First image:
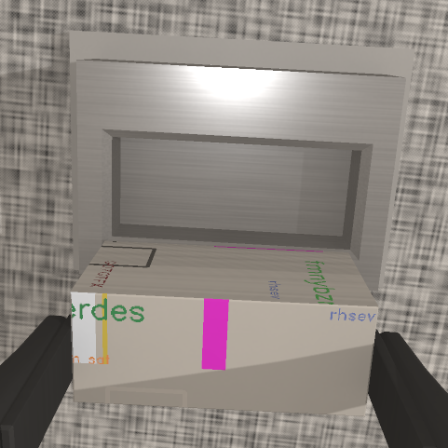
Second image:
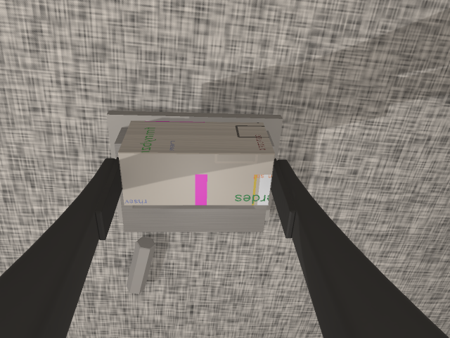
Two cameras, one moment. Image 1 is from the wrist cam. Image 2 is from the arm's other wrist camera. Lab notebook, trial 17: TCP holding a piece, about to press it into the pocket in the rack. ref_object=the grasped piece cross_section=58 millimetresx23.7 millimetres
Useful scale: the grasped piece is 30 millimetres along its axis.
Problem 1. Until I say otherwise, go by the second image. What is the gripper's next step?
Shift the piece 1 mm left and 23 mm away from the camera. Then slide it straight in.
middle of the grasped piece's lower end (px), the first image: x=224, y=292
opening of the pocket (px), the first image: x=233, y=196
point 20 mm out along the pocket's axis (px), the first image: x=233, y=221
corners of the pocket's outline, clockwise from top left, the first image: x=110, y=138, x=363, y=152, x=351, y=252, x=110, y=238
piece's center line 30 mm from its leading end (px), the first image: x=221, y=356
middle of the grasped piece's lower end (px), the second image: x=197, y=145
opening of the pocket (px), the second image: x=195, y=185
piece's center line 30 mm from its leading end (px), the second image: x=197, y=180
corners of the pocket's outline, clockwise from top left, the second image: x=132, y=162, x=256, y=164, x=252, y=205, x=136, y=205
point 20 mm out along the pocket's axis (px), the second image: x=194, y=209
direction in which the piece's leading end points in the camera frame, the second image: [-0.06, -0.50, 0.86]
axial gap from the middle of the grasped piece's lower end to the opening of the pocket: 3 mm
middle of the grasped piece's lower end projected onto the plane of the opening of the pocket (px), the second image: x=197, y=142
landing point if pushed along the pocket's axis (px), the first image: x=224, y=287
